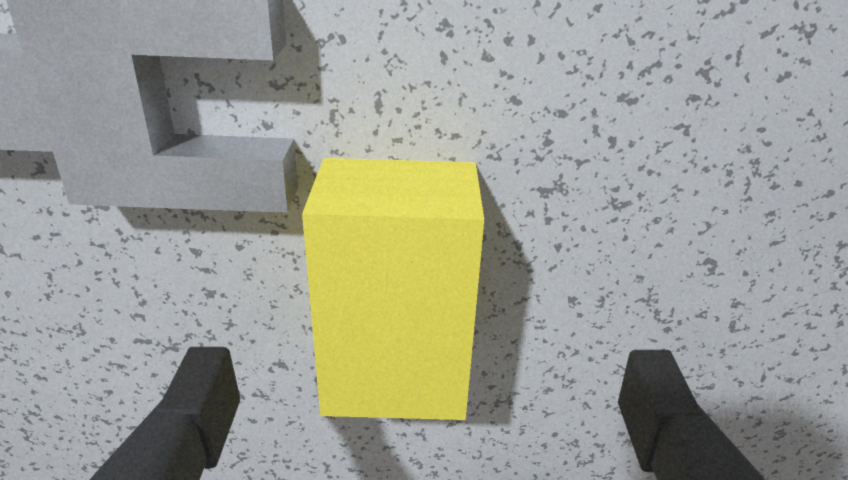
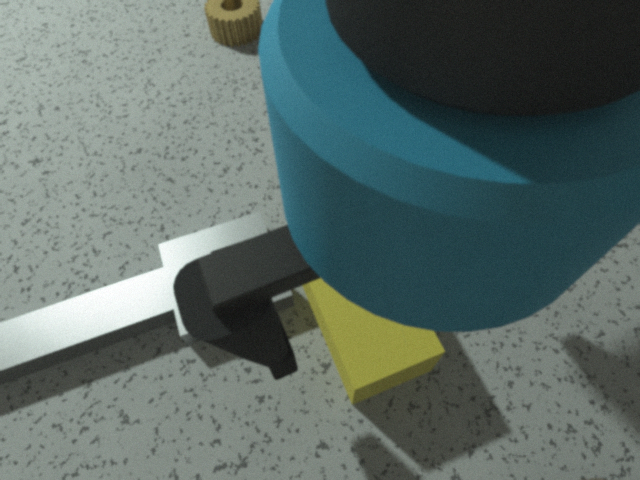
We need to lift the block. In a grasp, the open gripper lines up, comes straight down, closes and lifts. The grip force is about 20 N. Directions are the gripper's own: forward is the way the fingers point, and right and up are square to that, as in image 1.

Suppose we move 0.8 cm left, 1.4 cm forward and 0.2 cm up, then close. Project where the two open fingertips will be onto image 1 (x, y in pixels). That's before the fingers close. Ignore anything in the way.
(214, 319) and (565, 321)

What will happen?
It's held firmly, and lifts cleanly.
